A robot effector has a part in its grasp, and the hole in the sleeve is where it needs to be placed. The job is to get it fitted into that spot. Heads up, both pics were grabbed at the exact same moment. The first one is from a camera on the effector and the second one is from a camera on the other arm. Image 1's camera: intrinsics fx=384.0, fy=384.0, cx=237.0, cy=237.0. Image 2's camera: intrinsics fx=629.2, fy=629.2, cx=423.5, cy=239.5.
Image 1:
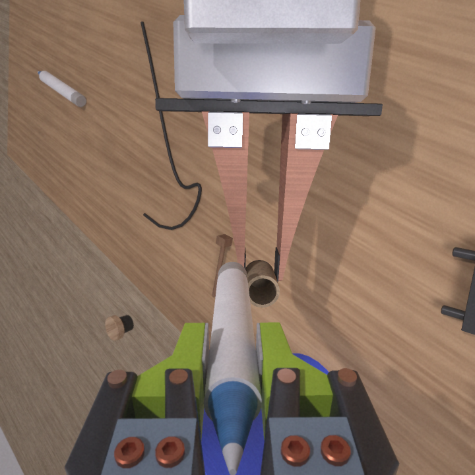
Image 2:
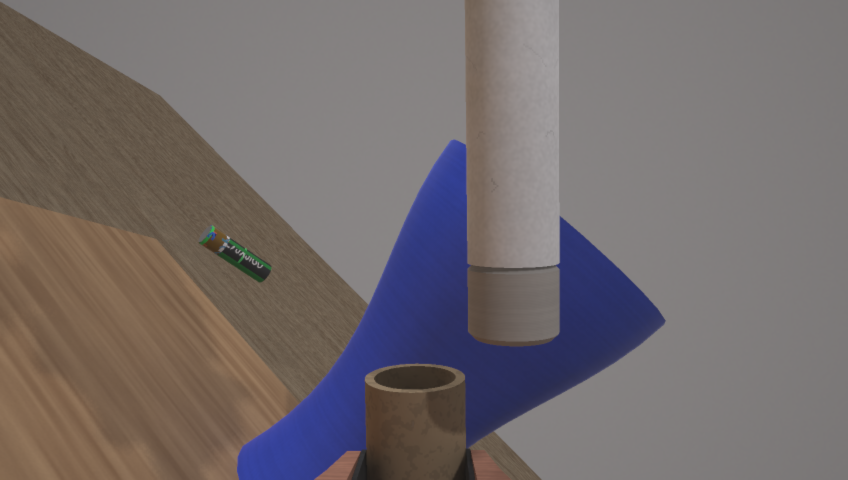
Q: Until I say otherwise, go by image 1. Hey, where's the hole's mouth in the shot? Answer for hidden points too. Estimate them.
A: (262, 291)

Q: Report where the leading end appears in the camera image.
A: (232, 275)

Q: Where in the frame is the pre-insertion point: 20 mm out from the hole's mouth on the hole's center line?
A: (265, 306)

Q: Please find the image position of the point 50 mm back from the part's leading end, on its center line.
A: (232, 316)

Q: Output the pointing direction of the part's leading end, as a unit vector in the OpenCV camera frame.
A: [-0.01, -0.23, 0.97]

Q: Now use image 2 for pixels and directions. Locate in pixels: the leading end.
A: (513, 337)

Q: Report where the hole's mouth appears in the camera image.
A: (414, 377)

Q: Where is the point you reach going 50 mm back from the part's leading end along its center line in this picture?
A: (511, 29)

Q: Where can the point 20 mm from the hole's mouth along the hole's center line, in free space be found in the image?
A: (413, 271)

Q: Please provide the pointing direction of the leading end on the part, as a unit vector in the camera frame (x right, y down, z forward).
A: [0.02, 1.00, 0.07]

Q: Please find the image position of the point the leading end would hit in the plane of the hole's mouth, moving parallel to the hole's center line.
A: (513, 398)

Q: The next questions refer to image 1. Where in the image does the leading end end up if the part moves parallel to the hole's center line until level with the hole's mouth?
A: (232, 268)

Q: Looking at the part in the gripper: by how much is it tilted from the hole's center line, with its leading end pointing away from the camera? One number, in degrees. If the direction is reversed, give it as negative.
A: 0.0

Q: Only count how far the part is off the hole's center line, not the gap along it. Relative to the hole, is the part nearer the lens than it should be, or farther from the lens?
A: Nearer

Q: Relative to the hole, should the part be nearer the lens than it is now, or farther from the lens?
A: Farther

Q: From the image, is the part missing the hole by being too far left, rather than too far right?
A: Yes

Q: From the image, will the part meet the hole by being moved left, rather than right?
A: No
